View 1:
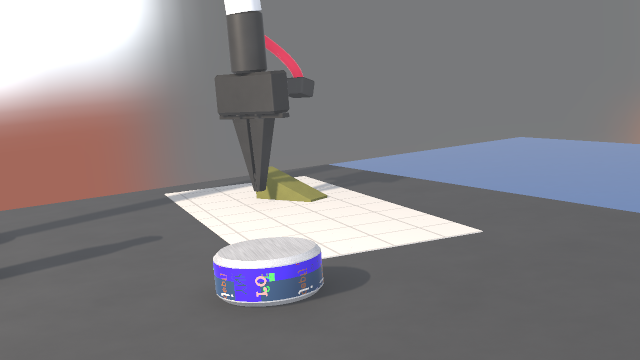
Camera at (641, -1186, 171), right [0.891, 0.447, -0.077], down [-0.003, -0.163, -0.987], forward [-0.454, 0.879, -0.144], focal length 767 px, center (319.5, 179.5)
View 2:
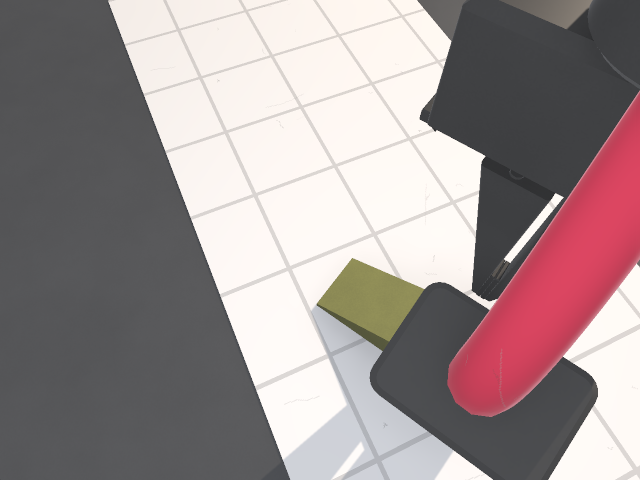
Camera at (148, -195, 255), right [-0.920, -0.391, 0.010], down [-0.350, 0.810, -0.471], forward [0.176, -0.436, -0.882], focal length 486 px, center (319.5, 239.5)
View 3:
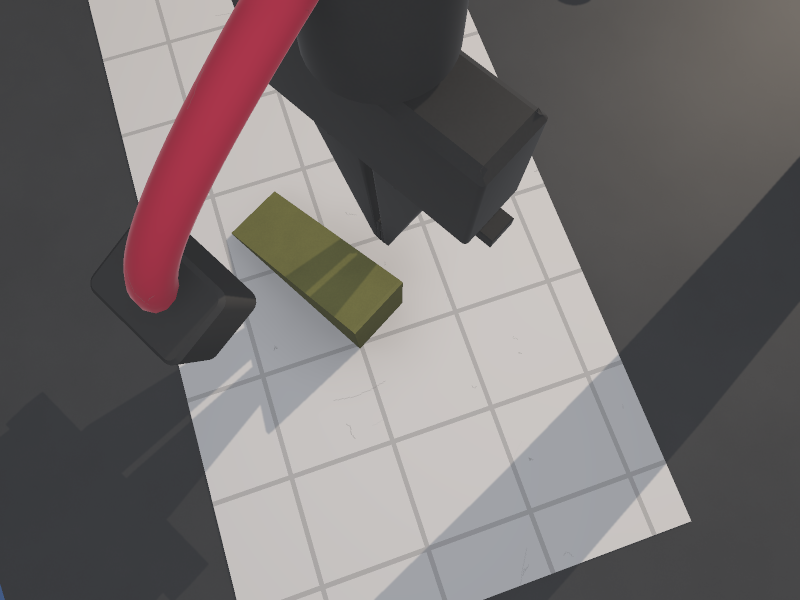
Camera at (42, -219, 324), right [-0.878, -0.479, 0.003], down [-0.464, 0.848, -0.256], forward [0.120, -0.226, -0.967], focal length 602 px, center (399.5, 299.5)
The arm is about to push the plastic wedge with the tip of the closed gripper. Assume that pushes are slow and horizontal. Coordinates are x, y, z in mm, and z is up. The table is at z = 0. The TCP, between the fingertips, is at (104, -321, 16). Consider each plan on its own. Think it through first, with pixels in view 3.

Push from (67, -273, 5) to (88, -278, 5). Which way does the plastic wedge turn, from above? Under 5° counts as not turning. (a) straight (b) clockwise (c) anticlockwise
Center of mass: (332, 277)
Path: (404, 344) to (375, 318)
The line of the push goes through the center of mass.
That leaves almost no lever to turn it.
Answer: a

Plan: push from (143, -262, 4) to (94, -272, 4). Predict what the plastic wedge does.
Center of mass: (332, 277)
Path: (273, 296) to (360, 322)
Looking along the push, its line passes 17 mm right of the center of mass.
Pushing on the right turns it counterclockwise.
Answer: It slides, and turns counterclockwise by about 10° (seen from above).

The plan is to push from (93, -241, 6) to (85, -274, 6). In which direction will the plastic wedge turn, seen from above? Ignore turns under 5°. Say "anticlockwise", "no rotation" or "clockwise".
Center of mass: (332, 277)
Path: (333, 374) to (376, 327)
Looking along the push, its line passes 35 mm right of the center of mass.
Pushing on the right turns it counterclockwise.
Answer: anticlockwise

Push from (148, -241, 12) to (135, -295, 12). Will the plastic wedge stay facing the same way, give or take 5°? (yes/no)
Center of mass: (332, 277)
Path: (242, 321) to (314, 248)
Looking along the push, its line passes 19 mm left of the center of mass.
Pushing on the left turns it clockwise.
Answer: no

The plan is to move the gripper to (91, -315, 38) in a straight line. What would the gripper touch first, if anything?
Path of the gripper's tip: (388, 232) to (404, 237)
Height above the table: 16 mm to 38 mm
Nothing is in the way.
Answer: Nothing

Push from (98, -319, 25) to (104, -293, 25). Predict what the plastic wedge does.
Center of mass: (332, 277)
Path: (395, 234) to (362, 269)
Looking along the push, its line passes 12 mm left of the center of mass.
Pushing on the left turns it clockwise.
Answer: It slides, and turns clockwise by about 10° (seen from above).

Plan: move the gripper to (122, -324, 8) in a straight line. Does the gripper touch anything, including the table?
Path of the gripper's tip: (388, 232) to (363, 218)
Height above the table: 16 mm to 8 mm
Nothing is in the way.
Answer: No.

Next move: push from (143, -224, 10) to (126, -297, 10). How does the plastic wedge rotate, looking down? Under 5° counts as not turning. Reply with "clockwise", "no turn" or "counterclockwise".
Center of mass: (332, 277)
Path: (235, 354) to (332, 254)
Looking along the push, its line passes 10 mm left of the center of mass.
Pushing on the left turns it clockwise.
Answer: clockwise
